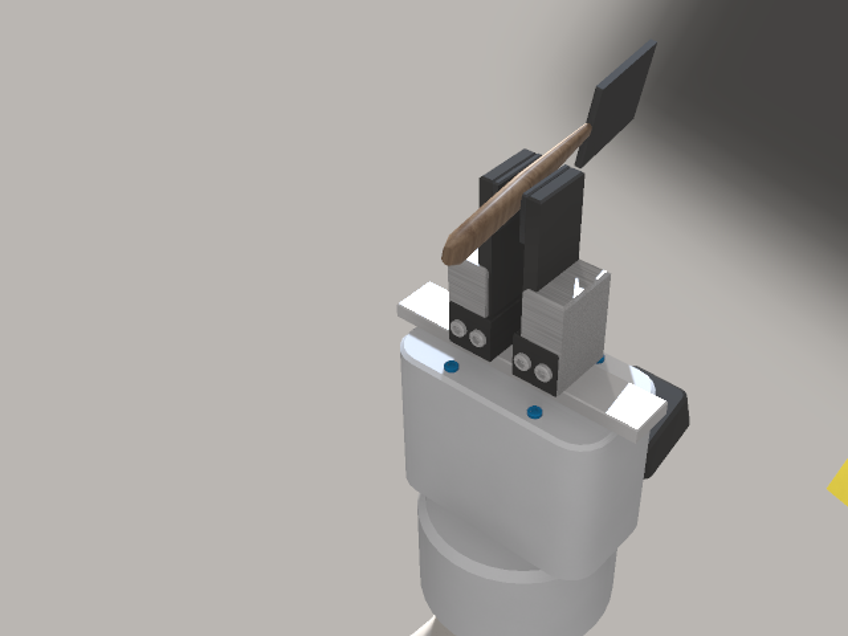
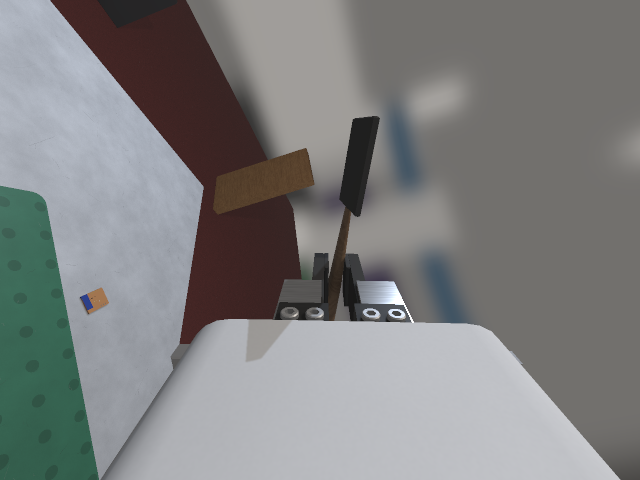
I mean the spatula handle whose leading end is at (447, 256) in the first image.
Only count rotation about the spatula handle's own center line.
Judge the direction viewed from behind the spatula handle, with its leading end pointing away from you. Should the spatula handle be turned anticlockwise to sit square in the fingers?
No
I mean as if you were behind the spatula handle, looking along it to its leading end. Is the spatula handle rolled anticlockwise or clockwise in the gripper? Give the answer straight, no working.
Anticlockwise
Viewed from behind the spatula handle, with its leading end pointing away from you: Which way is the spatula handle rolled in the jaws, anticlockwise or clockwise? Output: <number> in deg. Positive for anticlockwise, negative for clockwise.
+10
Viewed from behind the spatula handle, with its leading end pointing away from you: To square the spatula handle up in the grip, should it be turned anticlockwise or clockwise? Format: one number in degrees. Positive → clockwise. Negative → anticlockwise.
+10
